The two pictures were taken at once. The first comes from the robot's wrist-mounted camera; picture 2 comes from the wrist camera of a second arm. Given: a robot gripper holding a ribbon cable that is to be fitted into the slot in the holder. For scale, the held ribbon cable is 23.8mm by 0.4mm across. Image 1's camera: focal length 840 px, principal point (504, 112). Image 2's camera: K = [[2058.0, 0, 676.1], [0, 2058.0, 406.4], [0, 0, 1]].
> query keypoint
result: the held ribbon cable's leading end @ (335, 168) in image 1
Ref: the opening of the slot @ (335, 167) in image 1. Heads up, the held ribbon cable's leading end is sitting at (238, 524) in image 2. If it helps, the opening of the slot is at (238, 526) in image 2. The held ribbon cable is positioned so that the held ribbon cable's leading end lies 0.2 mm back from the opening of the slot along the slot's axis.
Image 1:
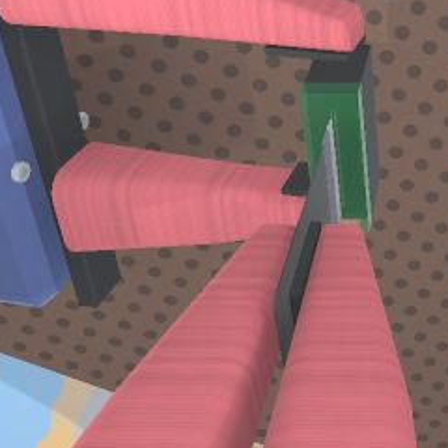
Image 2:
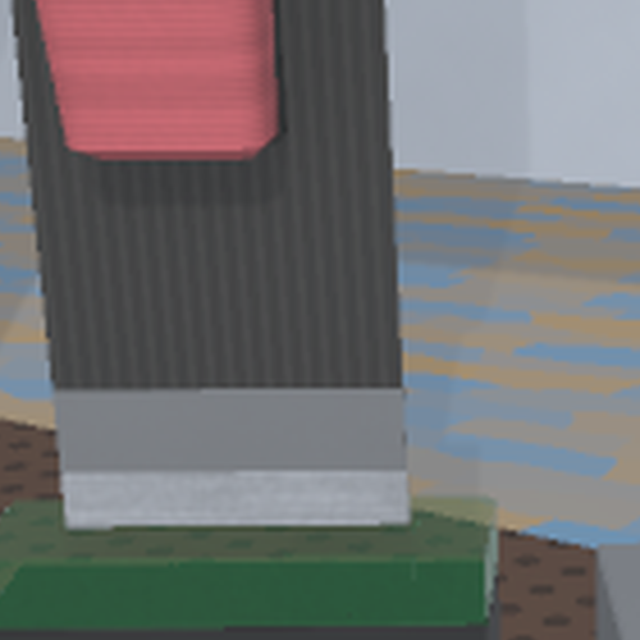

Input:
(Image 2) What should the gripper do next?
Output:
It's lined up and straight, so guide it straight in.
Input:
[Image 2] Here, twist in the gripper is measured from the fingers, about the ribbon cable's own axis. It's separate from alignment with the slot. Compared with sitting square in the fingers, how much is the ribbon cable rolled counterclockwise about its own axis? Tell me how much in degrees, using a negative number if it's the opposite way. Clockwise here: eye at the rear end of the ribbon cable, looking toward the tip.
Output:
0
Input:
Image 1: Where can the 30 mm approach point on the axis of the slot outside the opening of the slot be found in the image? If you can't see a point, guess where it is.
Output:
(310, 260)
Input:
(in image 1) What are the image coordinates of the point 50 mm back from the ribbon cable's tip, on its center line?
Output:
(288, 342)
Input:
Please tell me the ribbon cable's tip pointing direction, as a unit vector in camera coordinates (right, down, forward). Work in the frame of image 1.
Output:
[-0.02, -0.49, 0.87]
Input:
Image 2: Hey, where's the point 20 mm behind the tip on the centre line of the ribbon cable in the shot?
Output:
(217, 246)
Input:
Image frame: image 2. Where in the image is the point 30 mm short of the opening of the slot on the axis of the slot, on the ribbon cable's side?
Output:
(205, 98)
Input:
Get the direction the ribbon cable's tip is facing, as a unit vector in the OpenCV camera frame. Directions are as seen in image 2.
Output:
[0.00, 0.95, 0.32]
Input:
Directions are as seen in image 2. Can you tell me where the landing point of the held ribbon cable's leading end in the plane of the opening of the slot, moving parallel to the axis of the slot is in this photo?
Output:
(238, 526)
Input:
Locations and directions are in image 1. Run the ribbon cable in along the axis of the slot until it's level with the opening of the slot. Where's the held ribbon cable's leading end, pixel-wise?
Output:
(335, 167)
